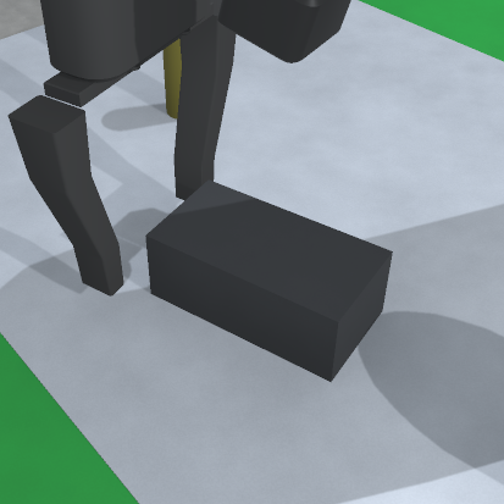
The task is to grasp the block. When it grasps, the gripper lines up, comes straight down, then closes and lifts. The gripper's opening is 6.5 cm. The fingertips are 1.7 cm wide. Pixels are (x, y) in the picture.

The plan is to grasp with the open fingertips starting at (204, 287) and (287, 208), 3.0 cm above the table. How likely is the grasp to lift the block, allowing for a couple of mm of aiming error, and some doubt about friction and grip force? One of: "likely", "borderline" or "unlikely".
likely
